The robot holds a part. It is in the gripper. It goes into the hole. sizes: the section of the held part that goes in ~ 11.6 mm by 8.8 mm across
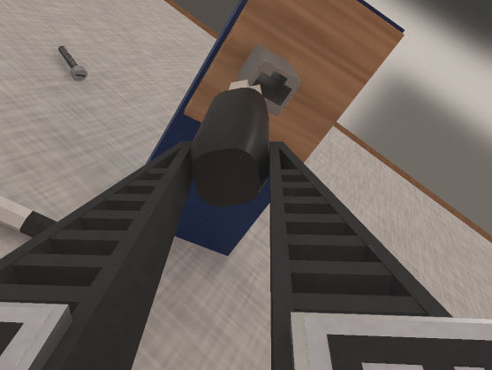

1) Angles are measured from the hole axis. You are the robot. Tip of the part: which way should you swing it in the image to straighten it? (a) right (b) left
b
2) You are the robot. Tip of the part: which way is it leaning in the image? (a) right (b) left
a
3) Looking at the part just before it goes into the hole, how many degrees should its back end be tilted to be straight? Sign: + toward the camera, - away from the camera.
-8°
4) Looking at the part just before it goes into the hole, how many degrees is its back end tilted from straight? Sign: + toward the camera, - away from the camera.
+8°
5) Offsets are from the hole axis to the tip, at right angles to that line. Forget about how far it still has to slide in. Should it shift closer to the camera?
No
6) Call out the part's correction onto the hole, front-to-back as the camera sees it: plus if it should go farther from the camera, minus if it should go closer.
+2.7 mm
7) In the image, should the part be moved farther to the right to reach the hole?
Yes
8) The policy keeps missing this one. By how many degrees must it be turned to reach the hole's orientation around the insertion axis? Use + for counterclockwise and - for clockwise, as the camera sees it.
-43°
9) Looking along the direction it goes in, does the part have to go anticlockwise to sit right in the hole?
No
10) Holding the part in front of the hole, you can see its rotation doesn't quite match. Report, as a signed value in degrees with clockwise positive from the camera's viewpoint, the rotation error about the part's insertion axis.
-43 degrees
